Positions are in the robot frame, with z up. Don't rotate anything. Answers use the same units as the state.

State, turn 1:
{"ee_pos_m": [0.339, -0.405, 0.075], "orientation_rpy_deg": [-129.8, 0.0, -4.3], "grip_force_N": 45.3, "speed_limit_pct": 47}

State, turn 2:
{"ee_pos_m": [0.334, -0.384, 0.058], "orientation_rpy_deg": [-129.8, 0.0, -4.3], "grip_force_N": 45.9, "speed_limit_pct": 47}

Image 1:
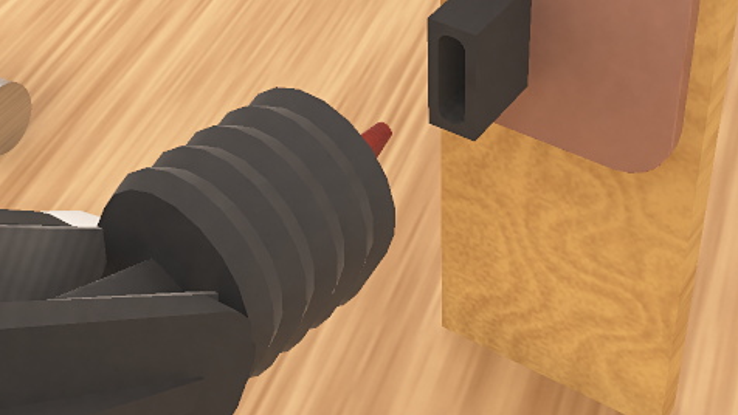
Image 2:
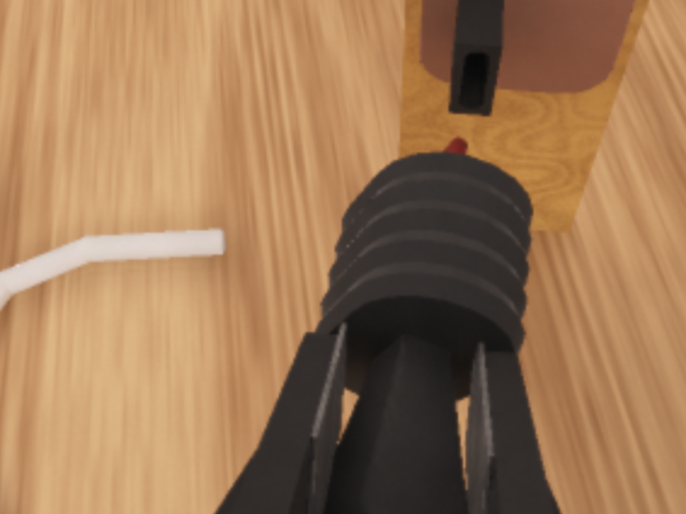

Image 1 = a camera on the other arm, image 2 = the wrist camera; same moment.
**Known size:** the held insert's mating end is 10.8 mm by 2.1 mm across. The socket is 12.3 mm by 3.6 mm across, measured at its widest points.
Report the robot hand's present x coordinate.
0.334
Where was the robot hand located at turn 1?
[0.339, -0.405, 0.075]
